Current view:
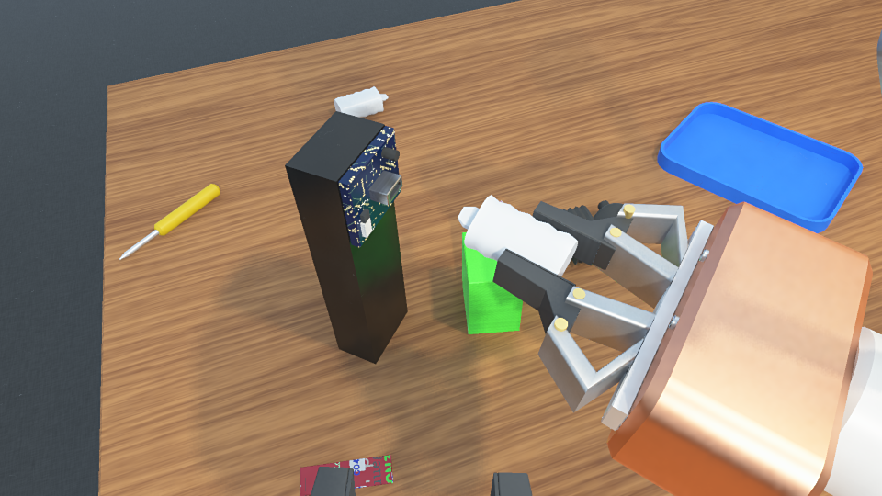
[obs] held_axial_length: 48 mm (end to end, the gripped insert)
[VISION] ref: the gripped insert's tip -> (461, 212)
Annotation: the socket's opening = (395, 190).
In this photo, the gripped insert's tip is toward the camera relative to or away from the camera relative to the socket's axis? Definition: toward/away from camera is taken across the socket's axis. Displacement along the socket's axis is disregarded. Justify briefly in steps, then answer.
Leading end at (461, 212), socket at (395, 190)
Gap along the axis ≈ 42.9 mm
Pushed straight in, it lands at (370, 184)
Its miss has a component of 25.0 px toward the camera
Scale that way ≈ 0.91 px/mm
Offset = 25.0 / 0.91 = 27.5 mm
So: Toward

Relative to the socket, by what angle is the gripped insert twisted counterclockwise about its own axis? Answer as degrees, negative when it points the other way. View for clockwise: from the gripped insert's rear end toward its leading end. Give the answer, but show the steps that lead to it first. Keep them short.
Across its leading end, its midline runs from (457, 218) to (464, 206)
Matched to the socket, that would run from (457, 216) to (464, 208)
So it's rolled about 29° counterclockwise
So: +29

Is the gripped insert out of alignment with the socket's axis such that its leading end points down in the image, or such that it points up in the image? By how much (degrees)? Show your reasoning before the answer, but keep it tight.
Leading end at (461, 212)
30 mm back along its center line: (525, 245)
If it were straight, that would be at (530, 233)
The difference has a component of 12.6 px down in the image
At about 2.51 px/mm, that's 12.6 / 2.51 = 5.0 mm
Its rear end leans asin(5.0 / 30) = 10° that way, so its leading end points up in the image
So: Up, 10°

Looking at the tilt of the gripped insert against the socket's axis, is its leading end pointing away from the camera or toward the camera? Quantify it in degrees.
0°
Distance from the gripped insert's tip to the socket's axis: 27.6 mm
